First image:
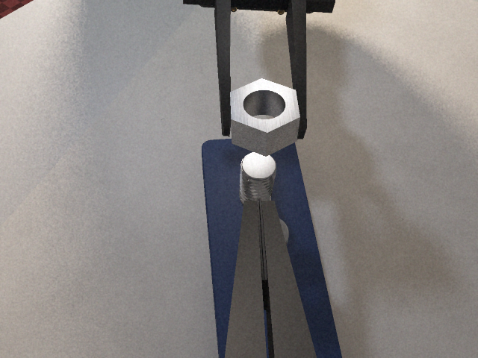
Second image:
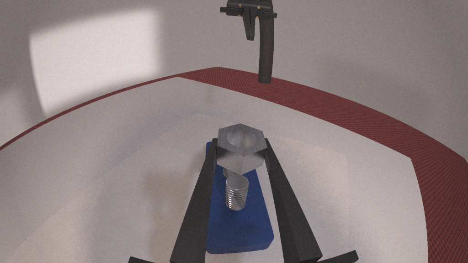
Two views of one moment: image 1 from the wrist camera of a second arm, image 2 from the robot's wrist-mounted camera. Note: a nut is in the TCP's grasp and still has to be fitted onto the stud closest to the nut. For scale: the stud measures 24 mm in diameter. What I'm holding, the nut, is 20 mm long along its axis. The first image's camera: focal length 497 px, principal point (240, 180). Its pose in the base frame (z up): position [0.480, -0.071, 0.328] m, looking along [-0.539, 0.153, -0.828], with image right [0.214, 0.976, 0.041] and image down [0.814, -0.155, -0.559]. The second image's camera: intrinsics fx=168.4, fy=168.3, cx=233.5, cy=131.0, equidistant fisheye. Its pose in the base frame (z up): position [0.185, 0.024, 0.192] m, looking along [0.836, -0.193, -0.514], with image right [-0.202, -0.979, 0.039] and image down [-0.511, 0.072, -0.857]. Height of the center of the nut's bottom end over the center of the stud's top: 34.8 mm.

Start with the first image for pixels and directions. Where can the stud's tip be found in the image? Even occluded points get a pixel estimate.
(258, 164)

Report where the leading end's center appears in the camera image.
(263, 129)

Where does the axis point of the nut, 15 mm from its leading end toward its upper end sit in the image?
(263, 111)

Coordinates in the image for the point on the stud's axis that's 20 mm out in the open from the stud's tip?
(261, 146)

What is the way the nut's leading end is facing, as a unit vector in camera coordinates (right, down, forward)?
[0.00, 0.61, 0.79]

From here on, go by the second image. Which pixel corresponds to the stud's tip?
(237, 181)

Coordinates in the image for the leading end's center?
(239, 156)

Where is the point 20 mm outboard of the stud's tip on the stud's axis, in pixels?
(238, 167)

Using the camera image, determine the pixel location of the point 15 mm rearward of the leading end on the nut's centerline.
(241, 143)

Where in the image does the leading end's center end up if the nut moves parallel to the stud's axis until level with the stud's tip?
(237, 182)

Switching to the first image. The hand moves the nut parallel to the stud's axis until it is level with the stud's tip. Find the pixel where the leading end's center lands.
(258, 163)

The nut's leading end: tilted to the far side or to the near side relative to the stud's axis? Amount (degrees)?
3° to the near side

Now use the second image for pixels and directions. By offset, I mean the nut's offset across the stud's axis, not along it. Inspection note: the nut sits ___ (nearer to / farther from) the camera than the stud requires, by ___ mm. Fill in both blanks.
Nearer to, 1.4 mm
